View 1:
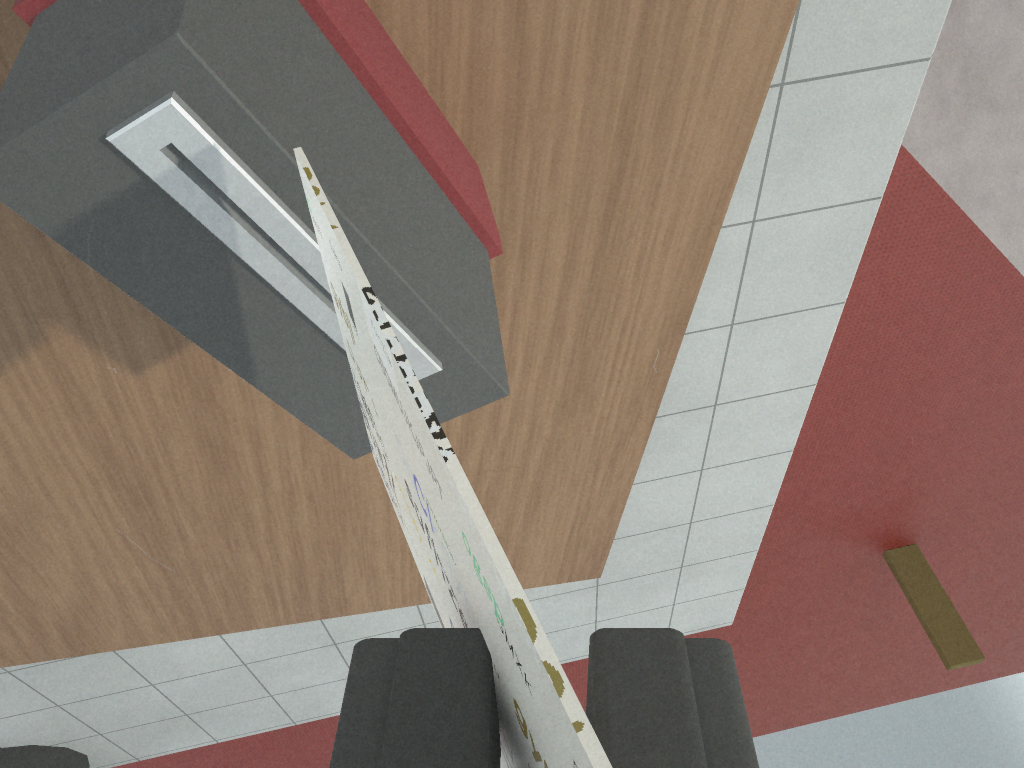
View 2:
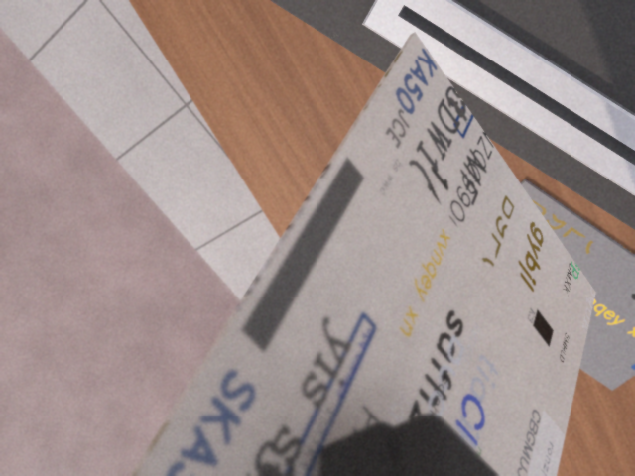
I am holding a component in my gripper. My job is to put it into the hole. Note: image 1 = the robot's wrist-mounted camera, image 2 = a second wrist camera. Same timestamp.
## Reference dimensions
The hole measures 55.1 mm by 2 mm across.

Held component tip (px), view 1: (343, 327)
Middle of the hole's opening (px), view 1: (303, 276)
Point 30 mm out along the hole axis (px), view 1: (295, 436)
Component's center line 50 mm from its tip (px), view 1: (471, 626)
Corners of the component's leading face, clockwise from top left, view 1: (295, 158), (303, 157), (377, 449), (372, 451)
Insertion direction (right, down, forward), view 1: [-0.12, -0.78, 0.61]
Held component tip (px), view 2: (511, 174)
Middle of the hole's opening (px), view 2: (542, 99)
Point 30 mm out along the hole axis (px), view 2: (538, 172)
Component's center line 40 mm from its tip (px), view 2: (434, 384)
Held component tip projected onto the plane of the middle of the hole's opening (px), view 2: (516, 138)
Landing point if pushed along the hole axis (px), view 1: (343, 252)

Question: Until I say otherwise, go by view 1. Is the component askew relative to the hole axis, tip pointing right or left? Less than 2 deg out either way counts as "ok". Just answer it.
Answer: Left

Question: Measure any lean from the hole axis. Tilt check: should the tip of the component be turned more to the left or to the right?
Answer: right

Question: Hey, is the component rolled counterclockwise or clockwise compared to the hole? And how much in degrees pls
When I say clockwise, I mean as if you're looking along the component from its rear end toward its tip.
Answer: Clockwise, 26 deg

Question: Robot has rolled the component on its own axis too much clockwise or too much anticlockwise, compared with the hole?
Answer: clockwise

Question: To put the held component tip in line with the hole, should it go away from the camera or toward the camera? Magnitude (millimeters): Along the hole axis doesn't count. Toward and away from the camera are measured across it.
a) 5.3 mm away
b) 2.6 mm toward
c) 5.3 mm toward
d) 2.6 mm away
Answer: a

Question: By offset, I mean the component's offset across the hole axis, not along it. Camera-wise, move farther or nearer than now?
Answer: Farther

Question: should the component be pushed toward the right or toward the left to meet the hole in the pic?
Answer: toward the left

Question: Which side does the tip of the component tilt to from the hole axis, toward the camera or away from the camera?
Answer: Away

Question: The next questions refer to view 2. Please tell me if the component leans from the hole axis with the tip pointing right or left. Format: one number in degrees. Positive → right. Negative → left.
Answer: 9

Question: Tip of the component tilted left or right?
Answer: Right
